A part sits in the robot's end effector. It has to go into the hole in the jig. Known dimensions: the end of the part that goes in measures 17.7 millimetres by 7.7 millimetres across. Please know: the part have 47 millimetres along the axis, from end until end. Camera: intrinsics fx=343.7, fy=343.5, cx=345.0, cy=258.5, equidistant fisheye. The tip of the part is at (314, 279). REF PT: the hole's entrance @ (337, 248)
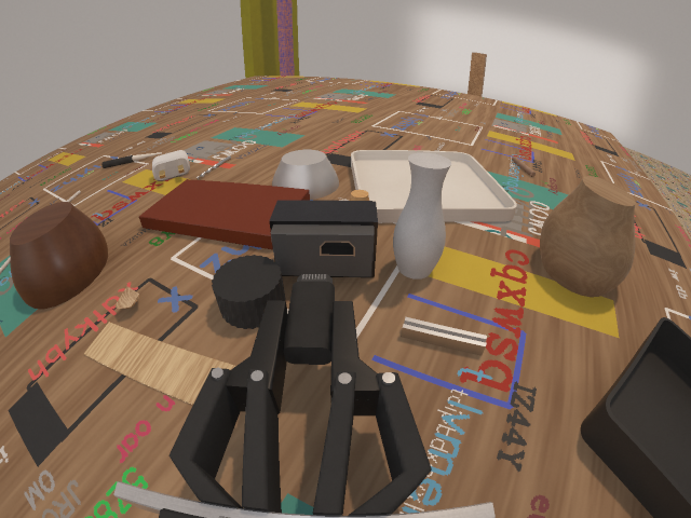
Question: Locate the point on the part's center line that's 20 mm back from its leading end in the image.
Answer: (312, 308)
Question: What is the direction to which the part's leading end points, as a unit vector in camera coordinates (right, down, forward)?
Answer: [0.00, -0.63, 0.78]
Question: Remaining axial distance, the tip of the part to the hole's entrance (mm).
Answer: 26.1 mm
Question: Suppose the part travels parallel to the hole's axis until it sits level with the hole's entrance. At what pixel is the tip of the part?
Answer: (319, 248)
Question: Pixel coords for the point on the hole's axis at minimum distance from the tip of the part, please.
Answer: (334, 279)
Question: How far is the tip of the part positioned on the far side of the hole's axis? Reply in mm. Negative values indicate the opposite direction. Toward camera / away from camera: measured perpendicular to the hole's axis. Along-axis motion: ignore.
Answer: 1.5
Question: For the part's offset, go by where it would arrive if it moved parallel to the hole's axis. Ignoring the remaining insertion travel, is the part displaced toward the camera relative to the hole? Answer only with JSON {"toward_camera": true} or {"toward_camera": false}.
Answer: {"toward_camera": false}
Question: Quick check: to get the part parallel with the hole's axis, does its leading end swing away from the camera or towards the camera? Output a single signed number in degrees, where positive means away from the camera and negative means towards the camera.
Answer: 1
